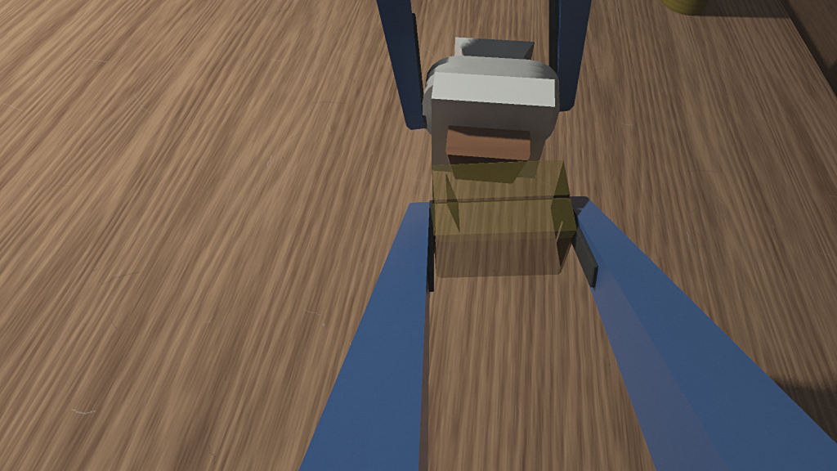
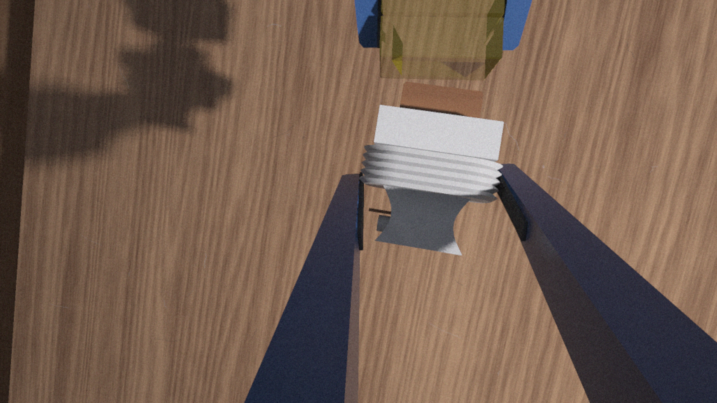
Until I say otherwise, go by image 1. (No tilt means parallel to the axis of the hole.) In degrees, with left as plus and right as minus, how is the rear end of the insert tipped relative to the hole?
-7°
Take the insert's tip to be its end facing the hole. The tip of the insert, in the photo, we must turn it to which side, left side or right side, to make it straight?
right
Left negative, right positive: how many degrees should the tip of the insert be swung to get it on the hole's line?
7°
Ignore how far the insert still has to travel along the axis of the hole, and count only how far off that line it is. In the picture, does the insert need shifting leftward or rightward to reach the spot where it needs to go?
It needs shifting rightward.
